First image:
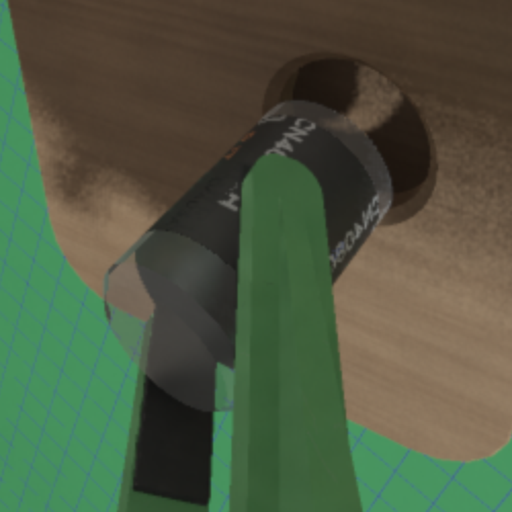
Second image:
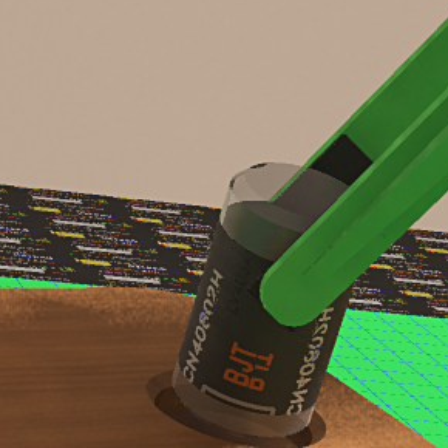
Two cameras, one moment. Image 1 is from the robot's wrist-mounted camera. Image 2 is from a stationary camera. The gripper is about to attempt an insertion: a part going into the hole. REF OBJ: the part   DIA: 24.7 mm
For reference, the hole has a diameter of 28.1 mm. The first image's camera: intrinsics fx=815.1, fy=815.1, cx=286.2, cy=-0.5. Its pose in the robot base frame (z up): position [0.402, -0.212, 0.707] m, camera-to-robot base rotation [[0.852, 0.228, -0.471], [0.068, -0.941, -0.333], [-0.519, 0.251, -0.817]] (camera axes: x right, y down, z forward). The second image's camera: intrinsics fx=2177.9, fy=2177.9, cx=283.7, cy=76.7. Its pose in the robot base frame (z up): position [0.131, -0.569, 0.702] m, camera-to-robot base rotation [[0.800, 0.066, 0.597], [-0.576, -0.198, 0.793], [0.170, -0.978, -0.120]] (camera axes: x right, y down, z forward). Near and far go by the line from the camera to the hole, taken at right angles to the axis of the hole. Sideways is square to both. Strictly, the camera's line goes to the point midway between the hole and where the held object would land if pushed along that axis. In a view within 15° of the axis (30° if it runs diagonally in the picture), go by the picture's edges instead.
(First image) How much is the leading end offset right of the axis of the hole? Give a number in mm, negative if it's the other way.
0.0
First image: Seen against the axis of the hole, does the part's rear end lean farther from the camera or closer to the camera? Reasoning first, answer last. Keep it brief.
If it were straight, the part would be seen about 44° from end-on
It's seen about 52° from end-on
Its rear end leans 52 - 44 = 8° farther from the camera, so its leading end points closer to the camera
=> farther
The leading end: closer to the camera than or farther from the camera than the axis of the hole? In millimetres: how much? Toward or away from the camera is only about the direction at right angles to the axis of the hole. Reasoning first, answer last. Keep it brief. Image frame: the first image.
The first image: leading end at (330, 157), hole at (344, 142)
The second image: leading end at (238, 406), hole at (236, 407)
Let g be the gap along the axis, d the offset away from the first image's camera, and s the offset to the right in the first image
s ≈ 0.0 mm
In the first image it looks 3.4 mm out along the axis: 0.68 g + 0.74 d = 3.4
In the second image it looks 0.3 mm out along the axis: 0.93 g - 0.35 d + 0.04 s = 0.3
Solving: g = 1.5 mm, d = 3.2 mm
=> farther, 3.2 mm
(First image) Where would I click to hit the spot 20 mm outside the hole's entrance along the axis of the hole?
(280, 211)
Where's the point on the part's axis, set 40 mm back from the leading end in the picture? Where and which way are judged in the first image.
(171, 340)
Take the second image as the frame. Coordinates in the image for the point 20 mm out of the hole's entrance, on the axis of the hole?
(264, 300)
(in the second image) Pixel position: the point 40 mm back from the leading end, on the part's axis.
(302, 200)
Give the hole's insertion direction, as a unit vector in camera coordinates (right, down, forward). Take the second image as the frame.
[-0.24, 0.95, 0.21]
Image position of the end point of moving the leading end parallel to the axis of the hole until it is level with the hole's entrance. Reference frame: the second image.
(236, 414)
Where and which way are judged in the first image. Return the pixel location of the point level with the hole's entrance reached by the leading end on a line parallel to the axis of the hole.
(335, 152)
